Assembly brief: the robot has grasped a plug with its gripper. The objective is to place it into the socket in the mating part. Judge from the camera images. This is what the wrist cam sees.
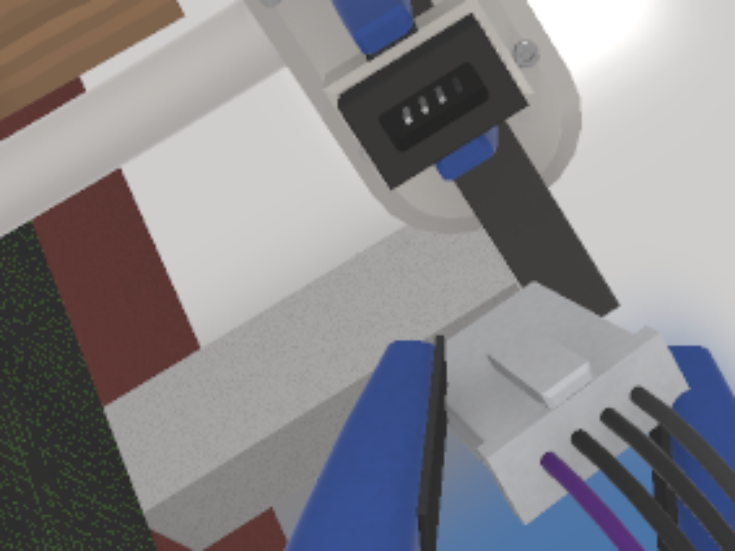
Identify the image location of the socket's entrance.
(434, 107)
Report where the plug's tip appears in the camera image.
(485, 346)
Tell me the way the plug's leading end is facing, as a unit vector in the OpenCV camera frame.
[-0.34, -0.04, 0.94]
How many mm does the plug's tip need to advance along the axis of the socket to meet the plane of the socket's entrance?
Unclear when looking along the axis: about 45 to 62 mm. A look from the side would settle it.
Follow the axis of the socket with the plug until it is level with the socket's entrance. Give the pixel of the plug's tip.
(441, 179)
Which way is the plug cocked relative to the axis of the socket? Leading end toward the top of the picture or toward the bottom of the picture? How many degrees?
7° down
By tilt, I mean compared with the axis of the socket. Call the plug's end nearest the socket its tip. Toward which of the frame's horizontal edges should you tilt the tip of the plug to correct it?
Toward the top edge
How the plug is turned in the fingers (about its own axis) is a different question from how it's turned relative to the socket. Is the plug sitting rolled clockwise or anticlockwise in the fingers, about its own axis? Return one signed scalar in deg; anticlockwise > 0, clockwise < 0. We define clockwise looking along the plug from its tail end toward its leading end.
30
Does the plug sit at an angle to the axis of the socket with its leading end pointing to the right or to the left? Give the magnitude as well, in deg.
14° left
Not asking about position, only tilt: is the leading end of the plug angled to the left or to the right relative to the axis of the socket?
Left
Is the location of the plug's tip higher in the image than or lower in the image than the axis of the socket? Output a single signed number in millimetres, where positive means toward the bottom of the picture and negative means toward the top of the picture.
9
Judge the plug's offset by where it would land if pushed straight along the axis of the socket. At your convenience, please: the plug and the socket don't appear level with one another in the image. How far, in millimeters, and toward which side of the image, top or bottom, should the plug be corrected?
Toward the top, 9 mm
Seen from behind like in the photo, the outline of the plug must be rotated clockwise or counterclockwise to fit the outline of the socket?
counterclockwise
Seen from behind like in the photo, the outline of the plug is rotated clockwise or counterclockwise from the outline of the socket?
clockwise
